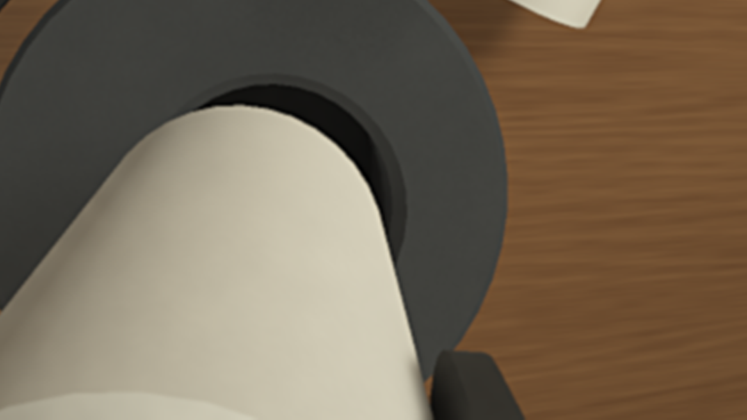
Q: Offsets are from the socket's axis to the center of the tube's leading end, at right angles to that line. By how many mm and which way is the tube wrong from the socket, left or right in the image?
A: 4.7 mm left
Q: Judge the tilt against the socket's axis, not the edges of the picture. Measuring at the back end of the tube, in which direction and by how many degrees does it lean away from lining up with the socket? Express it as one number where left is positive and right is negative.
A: +3°
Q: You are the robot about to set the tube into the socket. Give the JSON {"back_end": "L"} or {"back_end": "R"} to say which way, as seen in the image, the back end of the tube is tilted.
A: {"back_end": "L"}
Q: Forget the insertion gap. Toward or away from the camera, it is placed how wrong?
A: Too much toward the camera
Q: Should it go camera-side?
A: No.
